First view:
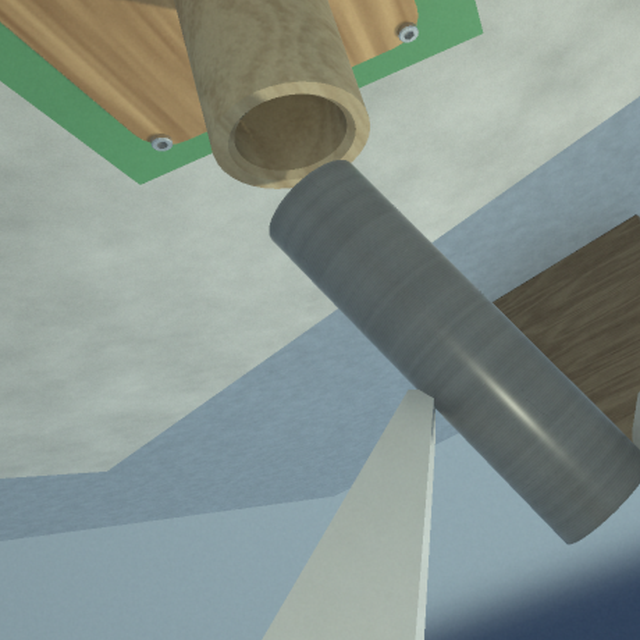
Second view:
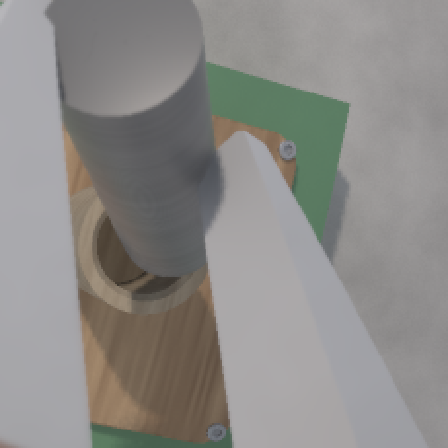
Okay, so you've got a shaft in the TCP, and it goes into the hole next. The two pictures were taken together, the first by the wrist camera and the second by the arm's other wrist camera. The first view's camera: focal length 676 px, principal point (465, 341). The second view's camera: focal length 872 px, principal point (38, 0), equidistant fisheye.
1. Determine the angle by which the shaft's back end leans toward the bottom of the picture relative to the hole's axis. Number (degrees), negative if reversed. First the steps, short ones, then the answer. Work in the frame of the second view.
Leading end at (171, 226)
50 mm back along its center line: (150, 153)
If it were straight, that would be at (238, 229)
The difference has a component of 79.5 px toward the top of the picture
At about 5.02 px/mm, that's 79.5 / 5.02 = 15.8 mm
Its back end leans asin(15.8 / 50) = 18° that way, so its leading end points toward the bottom of the picture
Final answer: -18
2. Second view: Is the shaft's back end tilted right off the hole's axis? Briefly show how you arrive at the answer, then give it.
Leading end at (171, 226)
50 mm back along its center line: (150, 153)
If it were straight, that would be at (238, 229)
The difference has a component of 78.7 px left
At about 4.83 px/mm, that's 78.7 / 4.83 = 16.3 mm
Its back end leans asin(16.3 / 50) = 19° that way, so its leading end points right
Final answer: no
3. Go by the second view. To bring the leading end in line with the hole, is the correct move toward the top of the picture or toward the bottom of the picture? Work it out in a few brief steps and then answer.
Leading end at (171, 226), hole at (147, 245)
Gap along the axis ≈ 14.0 mm
Pushed straight in, it lands at (157, 226)
Its miss has a component of 19.3 px toward the top of the picture
Scale that way ≈ 3.71 px/mm
Offset = 19.3 / 3.71 = 5.2 mm
Final answer: down
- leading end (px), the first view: (313, 202)
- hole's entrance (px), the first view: (293, 140)
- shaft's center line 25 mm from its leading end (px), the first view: (385, 275)
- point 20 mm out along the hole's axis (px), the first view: (315, 210)
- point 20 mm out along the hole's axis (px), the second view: (166, 248)
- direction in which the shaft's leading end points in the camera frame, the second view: [0.22, 0.53, 0.82]
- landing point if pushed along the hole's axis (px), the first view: (298, 155)
